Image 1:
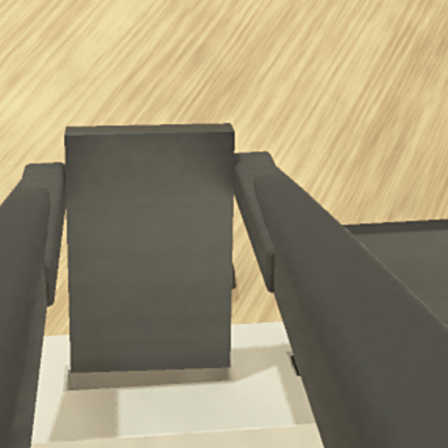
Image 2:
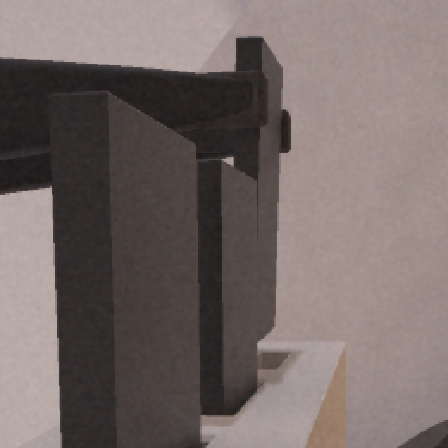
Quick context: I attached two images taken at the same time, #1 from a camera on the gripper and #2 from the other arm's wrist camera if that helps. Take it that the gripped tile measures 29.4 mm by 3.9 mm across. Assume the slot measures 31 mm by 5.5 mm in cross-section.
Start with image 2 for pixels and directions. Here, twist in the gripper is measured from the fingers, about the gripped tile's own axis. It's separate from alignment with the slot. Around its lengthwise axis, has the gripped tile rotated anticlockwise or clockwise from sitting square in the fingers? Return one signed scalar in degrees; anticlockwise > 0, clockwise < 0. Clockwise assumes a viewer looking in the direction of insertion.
0

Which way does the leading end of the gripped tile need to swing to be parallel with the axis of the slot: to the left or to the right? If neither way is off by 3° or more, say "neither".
neither

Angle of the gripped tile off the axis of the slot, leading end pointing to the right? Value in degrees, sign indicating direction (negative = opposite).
-2

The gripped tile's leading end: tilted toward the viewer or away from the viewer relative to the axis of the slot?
away

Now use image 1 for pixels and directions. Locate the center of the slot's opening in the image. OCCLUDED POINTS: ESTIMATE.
(148, 372)

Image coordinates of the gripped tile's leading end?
(150, 363)

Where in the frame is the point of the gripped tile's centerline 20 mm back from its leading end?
(149, 265)

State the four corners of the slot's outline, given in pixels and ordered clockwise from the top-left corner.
(67, 367), (227, 357), (232, 378), (66, 388)

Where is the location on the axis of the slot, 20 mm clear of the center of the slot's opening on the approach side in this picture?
(144, 279)

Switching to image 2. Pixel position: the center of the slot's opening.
(267, 358)

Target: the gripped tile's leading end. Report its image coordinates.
(254, 336)

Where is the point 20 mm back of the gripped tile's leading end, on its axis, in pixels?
(257, 217)

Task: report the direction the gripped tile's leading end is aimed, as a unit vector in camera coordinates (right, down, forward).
[-0.01, 0.98, 0.19]

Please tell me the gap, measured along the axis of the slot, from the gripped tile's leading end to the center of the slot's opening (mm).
3.7

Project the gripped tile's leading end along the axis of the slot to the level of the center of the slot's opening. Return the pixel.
(254, 358)

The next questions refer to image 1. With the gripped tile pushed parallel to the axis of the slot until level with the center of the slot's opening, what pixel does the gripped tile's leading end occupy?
(150, 381)

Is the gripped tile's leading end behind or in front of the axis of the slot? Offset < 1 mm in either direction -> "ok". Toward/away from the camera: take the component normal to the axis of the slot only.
in front
